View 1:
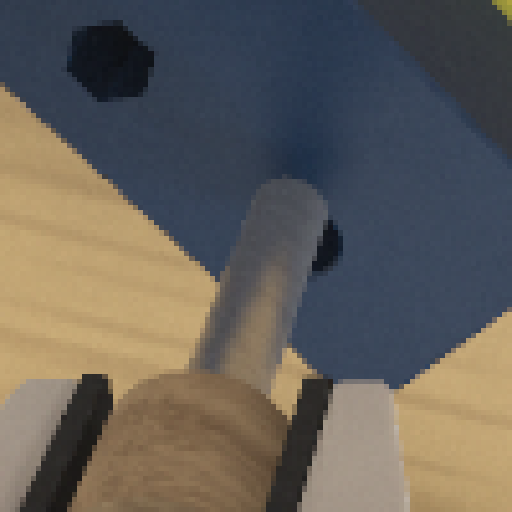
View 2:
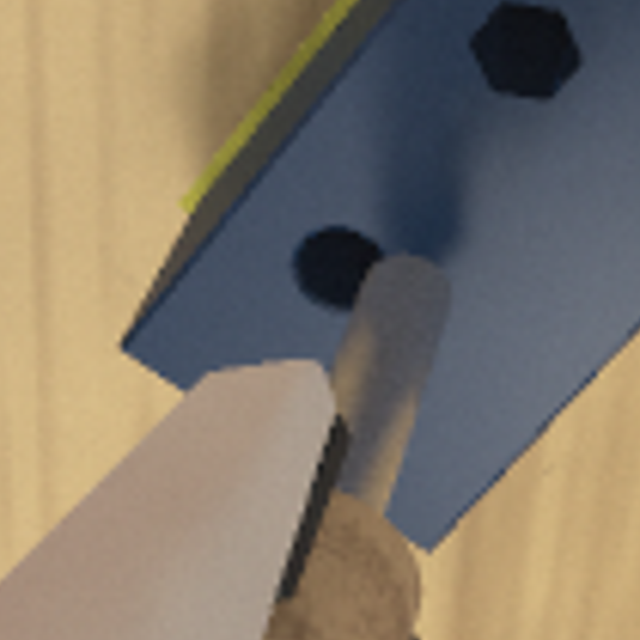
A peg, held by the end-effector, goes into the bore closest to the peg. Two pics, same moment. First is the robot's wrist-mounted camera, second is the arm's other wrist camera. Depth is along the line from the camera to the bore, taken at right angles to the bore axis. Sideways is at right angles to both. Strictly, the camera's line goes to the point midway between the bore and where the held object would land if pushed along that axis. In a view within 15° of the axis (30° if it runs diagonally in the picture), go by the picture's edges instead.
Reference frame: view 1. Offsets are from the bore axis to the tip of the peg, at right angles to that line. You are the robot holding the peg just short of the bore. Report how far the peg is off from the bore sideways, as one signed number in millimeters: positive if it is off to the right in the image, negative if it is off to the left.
-2 mm

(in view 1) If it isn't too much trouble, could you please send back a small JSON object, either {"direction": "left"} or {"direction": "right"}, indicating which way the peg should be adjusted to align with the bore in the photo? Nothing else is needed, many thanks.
{"direction": "right"}

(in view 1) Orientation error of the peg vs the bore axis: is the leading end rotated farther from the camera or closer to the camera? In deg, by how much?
0 degrees

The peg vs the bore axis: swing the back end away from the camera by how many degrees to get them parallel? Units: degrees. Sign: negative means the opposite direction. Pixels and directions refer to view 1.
0

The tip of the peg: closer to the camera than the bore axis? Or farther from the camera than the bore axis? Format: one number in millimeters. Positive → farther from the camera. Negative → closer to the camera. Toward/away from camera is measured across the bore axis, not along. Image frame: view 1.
-6

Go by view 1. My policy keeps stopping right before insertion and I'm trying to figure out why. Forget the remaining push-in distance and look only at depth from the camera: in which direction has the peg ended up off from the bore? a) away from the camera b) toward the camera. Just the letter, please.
b
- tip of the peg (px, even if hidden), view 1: (291, 205)
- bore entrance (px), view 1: (301, 243)
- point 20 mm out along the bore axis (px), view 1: (257, 374)
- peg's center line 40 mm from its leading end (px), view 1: (184, 506)
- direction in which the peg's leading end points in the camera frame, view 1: [0.06, -0.50, 0.86]
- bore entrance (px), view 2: (341, 270)
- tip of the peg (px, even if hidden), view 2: (410, 287)
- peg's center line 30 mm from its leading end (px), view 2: (319, 538)
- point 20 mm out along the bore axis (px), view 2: (278, 422)
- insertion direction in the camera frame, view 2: [0.05, -0.50, 0.86]
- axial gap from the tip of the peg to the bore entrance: 4 mm
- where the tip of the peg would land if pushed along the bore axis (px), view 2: (419, 262)
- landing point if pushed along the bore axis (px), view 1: (298, 184)
